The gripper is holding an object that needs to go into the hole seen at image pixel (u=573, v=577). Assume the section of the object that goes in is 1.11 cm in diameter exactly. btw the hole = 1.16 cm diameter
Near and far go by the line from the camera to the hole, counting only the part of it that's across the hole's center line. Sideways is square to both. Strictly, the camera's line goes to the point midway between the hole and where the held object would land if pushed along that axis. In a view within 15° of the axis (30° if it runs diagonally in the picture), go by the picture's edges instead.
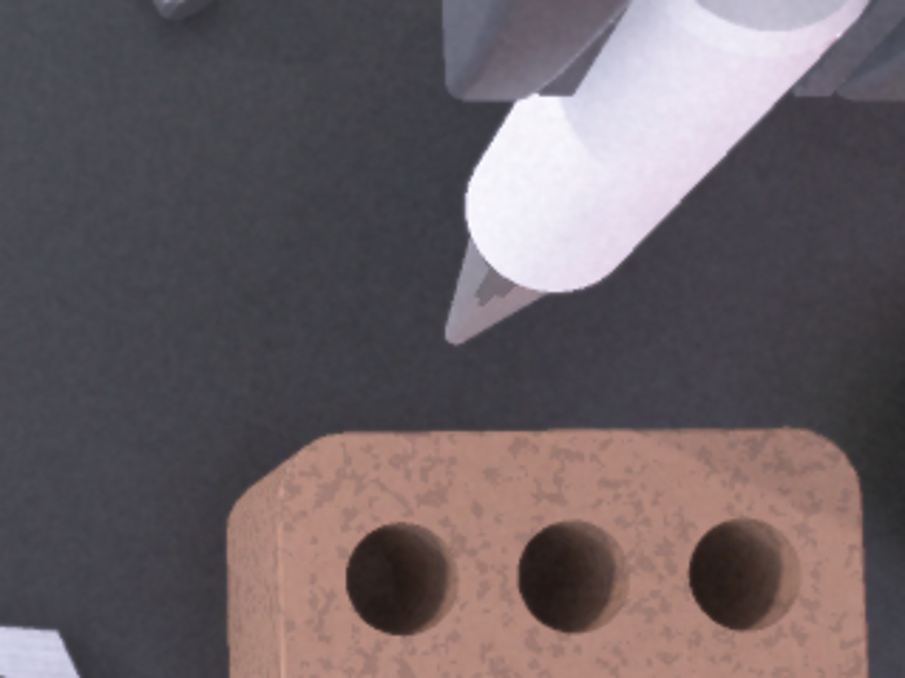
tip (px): (455, 333)
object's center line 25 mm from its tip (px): (520, 249)
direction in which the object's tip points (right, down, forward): [-0.01, 0.17, 0.99]
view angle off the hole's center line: 17°
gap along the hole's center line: 2.4 mm
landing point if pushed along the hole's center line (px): (450, 337)
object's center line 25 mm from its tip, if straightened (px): (522, 283)
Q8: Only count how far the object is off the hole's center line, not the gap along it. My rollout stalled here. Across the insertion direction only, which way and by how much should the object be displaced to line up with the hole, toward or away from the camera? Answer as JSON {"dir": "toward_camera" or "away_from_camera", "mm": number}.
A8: {"dir": "away_from_camera", "mm": 2.9}
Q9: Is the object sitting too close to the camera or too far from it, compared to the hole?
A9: Too close
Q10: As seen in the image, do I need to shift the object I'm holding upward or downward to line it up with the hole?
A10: downward
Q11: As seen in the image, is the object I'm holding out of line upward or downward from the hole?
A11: upward
